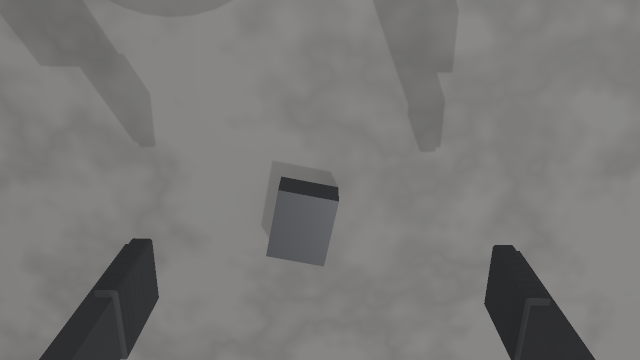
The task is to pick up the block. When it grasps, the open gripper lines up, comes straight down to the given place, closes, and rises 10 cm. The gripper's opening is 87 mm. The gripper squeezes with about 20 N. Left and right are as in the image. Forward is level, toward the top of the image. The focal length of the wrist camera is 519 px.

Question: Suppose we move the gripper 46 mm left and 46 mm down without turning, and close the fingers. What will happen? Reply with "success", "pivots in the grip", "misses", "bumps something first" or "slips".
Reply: bumps something first

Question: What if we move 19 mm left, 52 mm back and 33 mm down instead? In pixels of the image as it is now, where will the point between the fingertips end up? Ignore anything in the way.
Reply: [268, 347]
